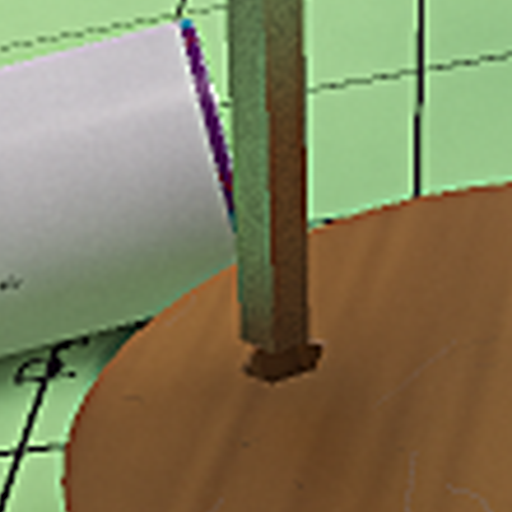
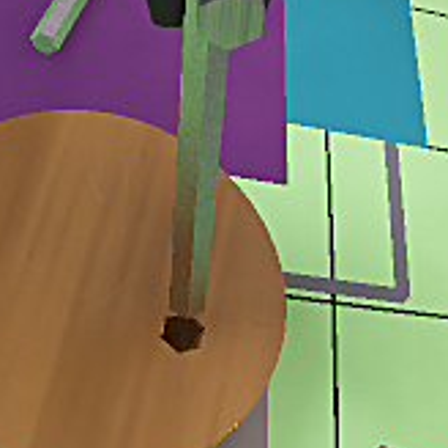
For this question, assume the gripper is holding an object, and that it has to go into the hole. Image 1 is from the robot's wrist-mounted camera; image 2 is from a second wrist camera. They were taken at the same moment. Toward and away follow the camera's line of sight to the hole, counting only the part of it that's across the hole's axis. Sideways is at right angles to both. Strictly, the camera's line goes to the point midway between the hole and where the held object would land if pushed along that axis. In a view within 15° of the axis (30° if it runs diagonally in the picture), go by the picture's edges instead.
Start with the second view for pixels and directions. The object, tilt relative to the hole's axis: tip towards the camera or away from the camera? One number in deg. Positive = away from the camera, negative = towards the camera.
-4

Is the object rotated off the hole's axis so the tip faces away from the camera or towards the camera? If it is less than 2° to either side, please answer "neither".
Towards

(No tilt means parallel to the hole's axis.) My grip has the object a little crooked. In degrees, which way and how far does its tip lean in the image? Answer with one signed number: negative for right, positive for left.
-16°

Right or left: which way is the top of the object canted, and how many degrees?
Left, 16 degrees

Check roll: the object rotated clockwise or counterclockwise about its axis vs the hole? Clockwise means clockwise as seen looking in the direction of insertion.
Counterclockwise

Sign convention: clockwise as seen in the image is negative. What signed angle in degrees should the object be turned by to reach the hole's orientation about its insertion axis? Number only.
-11

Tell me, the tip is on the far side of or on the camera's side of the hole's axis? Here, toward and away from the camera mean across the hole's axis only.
Far side

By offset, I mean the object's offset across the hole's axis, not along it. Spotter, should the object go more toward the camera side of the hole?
Yes

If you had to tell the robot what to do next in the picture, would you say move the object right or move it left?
I'd say move it right.
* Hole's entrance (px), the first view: x=283, y=357
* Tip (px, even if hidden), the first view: x=275, y=330
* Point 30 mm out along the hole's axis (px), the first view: x=202, y=47
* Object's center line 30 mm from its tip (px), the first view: x=266, y=32
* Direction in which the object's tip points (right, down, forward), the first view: [0.00, 0.83, 0.56]
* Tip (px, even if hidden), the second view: x=186, y=303
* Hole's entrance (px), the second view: x=182, y=332
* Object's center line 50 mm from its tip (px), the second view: x=203, y=78
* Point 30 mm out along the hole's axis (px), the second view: x=233, y=251
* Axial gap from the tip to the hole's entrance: 4.7 mm
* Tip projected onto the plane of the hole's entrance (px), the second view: x=179, y=315
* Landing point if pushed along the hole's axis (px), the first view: x=287, y=375
